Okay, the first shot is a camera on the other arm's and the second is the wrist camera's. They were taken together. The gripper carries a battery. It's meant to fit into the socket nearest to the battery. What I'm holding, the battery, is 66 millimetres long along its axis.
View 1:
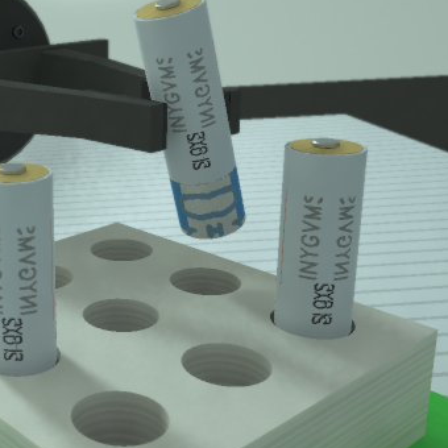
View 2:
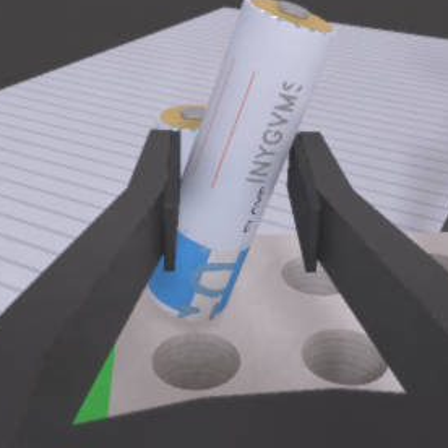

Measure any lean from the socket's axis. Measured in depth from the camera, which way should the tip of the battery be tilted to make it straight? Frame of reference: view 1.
Toward the camera

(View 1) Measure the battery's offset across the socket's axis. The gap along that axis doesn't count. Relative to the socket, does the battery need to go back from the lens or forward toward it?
Forward toward the lens, 2.1 mm.

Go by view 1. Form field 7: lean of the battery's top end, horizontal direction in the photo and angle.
Left, 11°
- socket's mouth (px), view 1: (205, 280)
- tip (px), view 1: (212, 222)
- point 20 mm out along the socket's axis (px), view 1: (207, 215)
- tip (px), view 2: (184, 295)
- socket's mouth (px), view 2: (196, 359)
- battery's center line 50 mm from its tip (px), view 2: (264, 86)
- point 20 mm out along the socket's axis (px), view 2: (197, 284)
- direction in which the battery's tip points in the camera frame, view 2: [-0.33, 0.87, 0.36]
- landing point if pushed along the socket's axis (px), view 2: (184, 360)
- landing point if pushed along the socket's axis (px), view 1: (210, 278)
